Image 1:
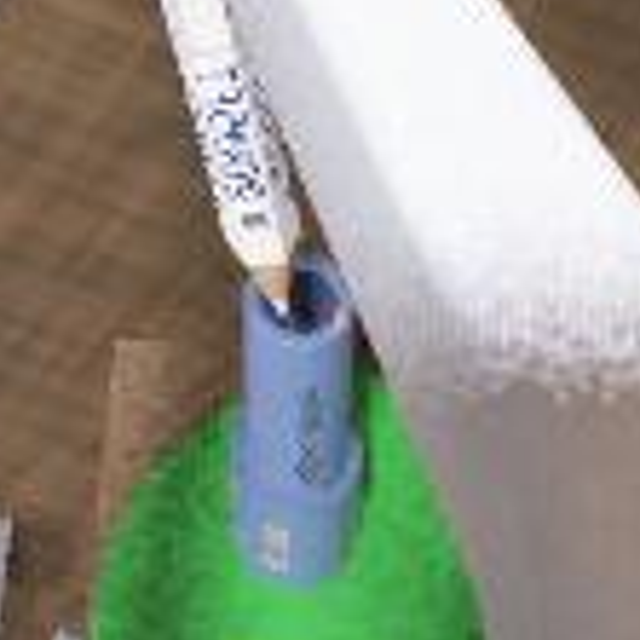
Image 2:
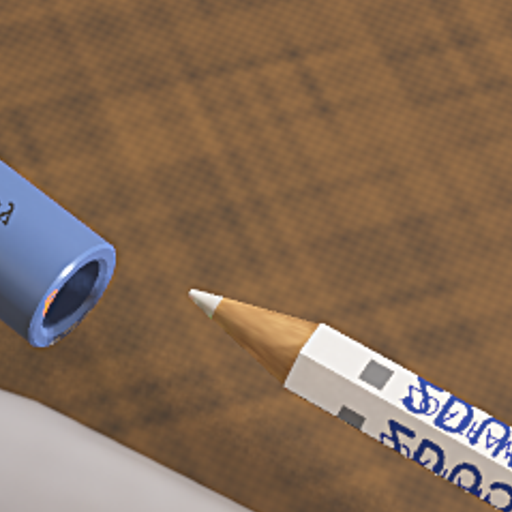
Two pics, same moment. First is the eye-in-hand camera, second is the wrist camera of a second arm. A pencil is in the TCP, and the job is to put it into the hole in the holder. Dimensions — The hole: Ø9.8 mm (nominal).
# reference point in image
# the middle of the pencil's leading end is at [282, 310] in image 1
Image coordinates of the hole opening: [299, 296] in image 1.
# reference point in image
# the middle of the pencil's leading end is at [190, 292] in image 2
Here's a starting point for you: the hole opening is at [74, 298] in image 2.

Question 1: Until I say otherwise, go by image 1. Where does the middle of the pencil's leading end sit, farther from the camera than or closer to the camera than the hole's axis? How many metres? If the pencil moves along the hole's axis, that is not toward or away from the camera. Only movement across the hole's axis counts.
0.012 m closer
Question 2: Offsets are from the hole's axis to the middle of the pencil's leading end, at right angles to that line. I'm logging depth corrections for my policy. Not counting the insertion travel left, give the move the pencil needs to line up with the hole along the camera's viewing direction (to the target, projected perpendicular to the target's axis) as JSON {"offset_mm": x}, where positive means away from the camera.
{"offset_mm": 12}
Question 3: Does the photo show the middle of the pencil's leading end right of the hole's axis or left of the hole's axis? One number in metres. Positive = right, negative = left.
-0.002
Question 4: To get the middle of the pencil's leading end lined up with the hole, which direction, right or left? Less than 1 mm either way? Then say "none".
right
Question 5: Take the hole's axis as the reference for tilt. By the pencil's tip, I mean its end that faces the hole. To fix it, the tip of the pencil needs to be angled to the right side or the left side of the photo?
It needs to be angled to the left side.
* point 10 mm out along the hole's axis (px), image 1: [301, 247]
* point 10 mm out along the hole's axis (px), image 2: [139, 349]
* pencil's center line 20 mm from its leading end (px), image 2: [353, 384]
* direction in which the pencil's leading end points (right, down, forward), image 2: [-0.81, -0.51, 0.30]
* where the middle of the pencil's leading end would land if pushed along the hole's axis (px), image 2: [99, 223]
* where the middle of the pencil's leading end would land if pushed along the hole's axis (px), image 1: [281, 375]
